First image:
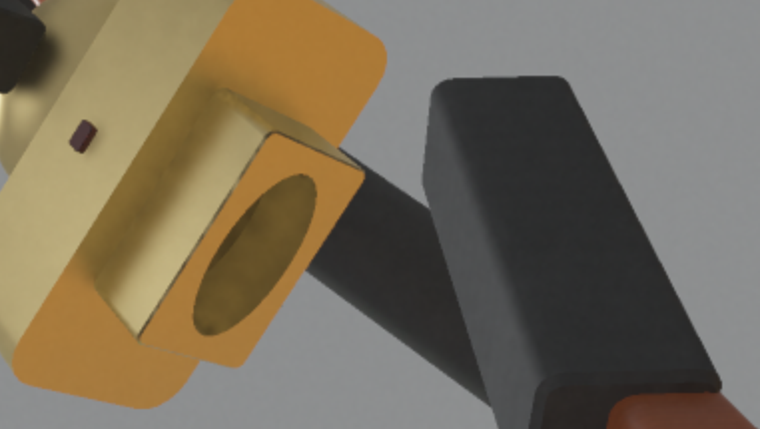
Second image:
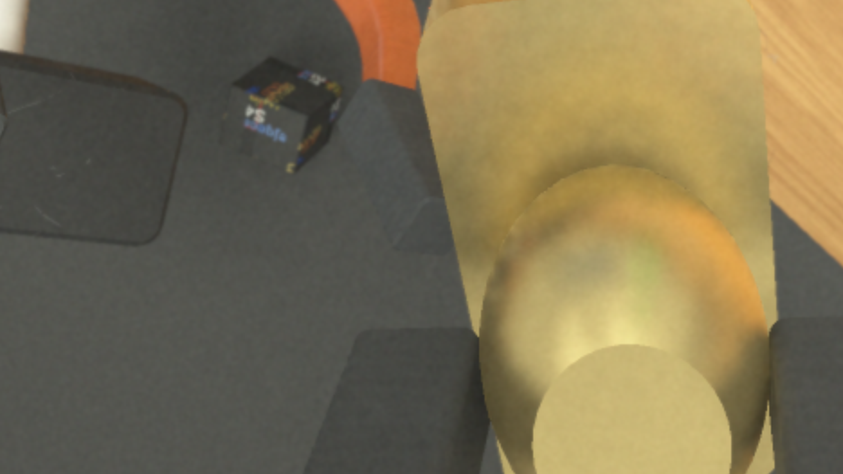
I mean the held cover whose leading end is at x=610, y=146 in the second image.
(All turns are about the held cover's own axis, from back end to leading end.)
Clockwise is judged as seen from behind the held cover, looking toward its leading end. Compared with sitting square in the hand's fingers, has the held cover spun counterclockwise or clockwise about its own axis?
counterclockwise

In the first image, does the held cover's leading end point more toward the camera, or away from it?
toward
